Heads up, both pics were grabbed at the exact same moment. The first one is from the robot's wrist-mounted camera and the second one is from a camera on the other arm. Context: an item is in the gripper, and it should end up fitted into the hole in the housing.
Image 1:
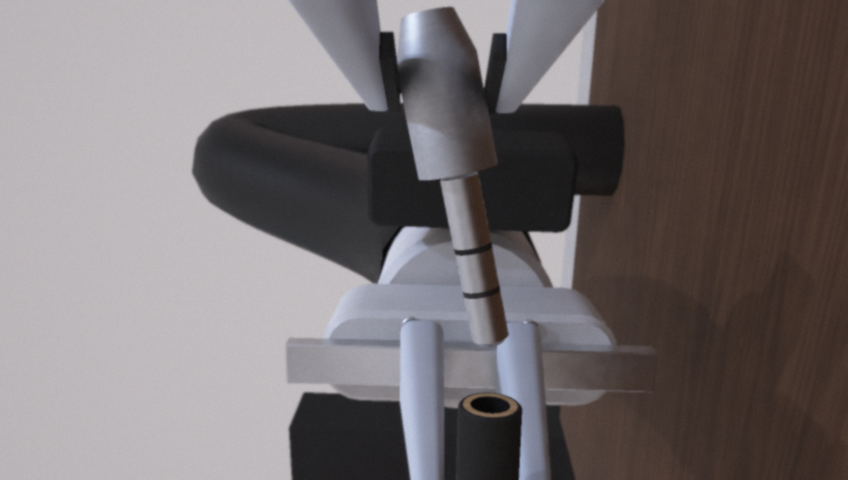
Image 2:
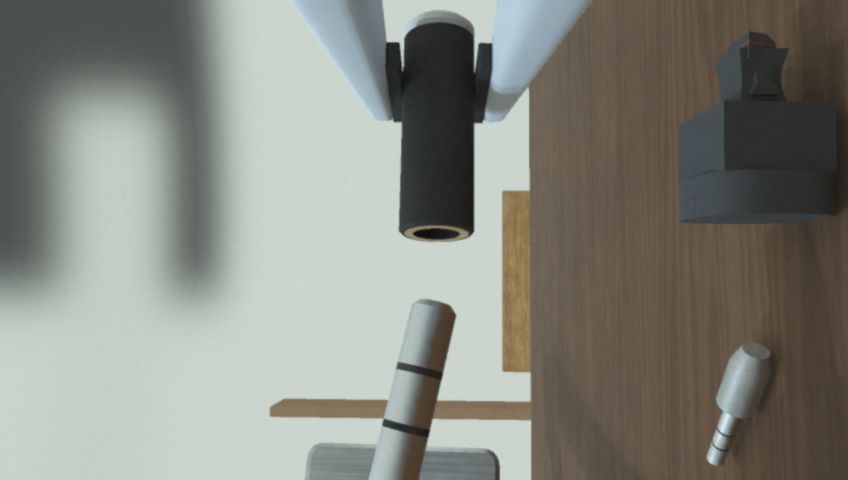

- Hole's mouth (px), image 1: (490, 404)
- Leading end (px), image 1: (491, 342)
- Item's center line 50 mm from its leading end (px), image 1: (433, 47)
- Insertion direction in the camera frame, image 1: [-0.02, 0.98, 0.20]
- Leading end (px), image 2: (435, 303)
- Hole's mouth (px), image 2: (436, 233)
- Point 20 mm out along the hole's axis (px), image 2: (434, 374)
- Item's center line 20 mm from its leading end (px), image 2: (400, 450)
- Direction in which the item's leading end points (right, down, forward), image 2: [0.23, -0.95, 0.23]
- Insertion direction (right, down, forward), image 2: [0.02, -0.97, 0.24]
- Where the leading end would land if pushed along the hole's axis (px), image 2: (436, 229)
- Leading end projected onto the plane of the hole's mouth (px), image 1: (489, 398)
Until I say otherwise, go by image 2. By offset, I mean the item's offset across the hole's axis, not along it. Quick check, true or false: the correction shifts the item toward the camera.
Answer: False
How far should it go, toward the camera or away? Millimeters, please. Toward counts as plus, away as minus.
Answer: -2 mm
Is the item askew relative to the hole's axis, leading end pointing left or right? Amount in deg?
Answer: Right, 12°
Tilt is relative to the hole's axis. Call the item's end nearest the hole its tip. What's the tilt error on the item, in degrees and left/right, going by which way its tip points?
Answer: 12° right
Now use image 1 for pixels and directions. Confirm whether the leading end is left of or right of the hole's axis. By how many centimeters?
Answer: 0.0 cm
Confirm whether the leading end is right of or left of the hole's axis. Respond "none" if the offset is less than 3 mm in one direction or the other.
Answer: none
